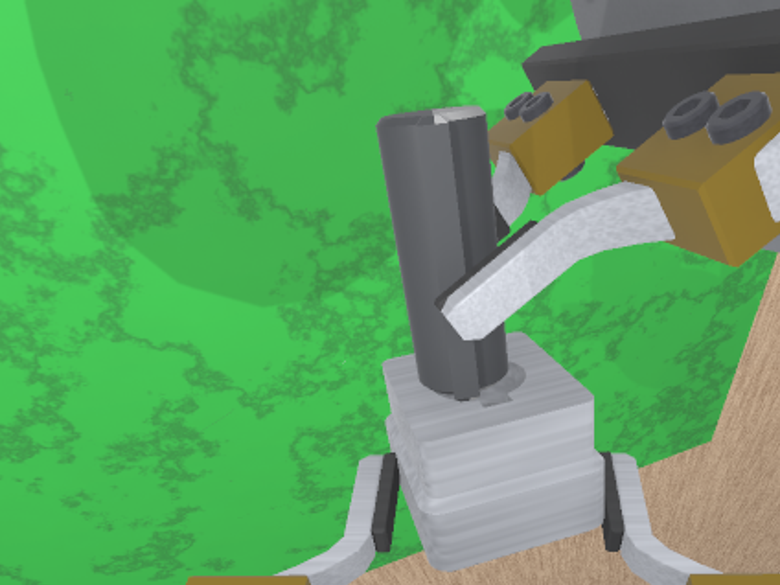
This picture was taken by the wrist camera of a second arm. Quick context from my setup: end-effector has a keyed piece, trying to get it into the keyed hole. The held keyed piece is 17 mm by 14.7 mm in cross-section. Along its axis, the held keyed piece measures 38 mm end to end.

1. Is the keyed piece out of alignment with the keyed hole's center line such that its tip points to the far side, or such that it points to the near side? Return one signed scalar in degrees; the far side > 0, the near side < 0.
0

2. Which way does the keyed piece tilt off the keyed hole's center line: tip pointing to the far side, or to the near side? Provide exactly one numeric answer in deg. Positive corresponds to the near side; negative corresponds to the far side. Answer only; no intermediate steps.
0

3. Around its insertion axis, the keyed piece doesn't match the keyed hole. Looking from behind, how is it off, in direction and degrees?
Clockwise by 13°

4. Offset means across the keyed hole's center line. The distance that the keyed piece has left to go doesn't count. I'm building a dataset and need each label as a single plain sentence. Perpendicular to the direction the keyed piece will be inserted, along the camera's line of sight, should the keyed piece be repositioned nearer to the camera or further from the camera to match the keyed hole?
It should be repositioned nearer to the camera.

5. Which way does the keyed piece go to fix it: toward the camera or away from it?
Toward the camera, 1 mm.

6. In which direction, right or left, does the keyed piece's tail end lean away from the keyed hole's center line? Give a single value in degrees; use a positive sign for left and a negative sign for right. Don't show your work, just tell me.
0
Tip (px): [464, 376]
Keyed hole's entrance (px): [478, 378]
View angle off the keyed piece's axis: 65°
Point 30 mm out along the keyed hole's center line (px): [455, 179]
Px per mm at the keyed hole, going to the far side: 2.7

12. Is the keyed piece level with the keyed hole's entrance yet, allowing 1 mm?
Yes
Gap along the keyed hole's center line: 0 mm
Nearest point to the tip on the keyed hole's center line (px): [478, 377]
